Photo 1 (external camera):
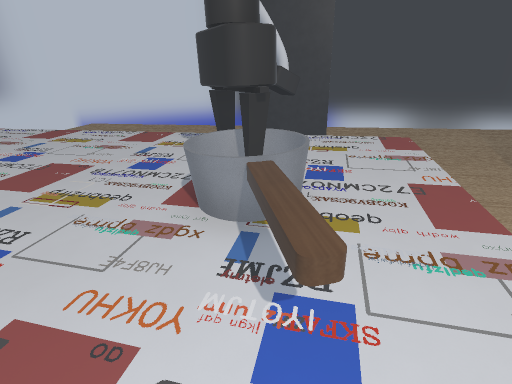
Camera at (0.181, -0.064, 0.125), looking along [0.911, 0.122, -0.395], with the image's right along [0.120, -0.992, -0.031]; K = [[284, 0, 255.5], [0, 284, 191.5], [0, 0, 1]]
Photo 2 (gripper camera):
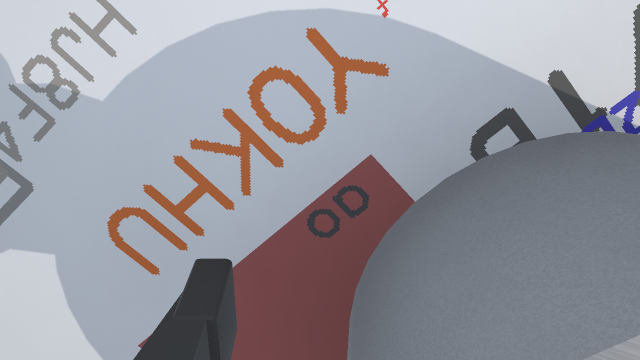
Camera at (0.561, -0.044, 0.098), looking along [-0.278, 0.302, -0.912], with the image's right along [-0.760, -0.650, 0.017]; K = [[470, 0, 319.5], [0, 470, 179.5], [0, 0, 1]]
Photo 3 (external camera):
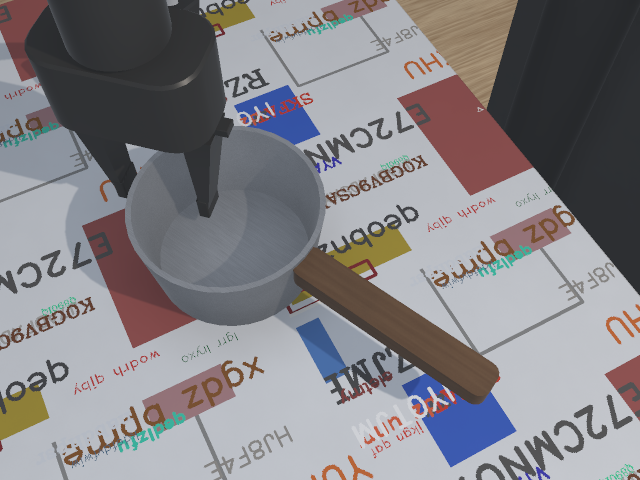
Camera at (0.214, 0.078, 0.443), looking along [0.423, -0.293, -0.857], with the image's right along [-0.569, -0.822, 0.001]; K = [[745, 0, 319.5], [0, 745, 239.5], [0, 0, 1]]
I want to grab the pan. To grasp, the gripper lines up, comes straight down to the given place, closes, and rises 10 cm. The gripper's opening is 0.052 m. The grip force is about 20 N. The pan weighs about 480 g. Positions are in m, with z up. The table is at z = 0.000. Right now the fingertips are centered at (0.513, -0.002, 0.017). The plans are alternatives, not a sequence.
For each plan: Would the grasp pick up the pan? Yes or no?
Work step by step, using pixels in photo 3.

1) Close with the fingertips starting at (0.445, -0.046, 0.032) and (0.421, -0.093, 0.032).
Open fingertips: (275, 221) and (353, 212)
Their height above the table: 0.032 m
Way in: clear.
The fingers overlap it by 0.030 m from their tips.
Width at the pads: 0.006 m
Once gripped, the pads press on it about 5° from head-on.
Weight: about 480 g
Center of mass: (242, 242), 0.052 m horizontally from the middle of where it's gripped
The pads can hold that.
Answer: Yes

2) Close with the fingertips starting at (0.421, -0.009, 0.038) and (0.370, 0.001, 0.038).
Open fingertips: (244, 271) and (275, 343)
Their height above the table: 0.038 m
Way in: clear.
The fingers overlap it by 0.024 m from their tips.
Width at the pads: 0.006 m
Once gripped, the pads press on it about 15° from head-on.
Weight: about 480 g
Center of mass: (242, 242), 0.051 m horizontally from the middle of where it's gripped
The pads can hold that.
Answer: Yes
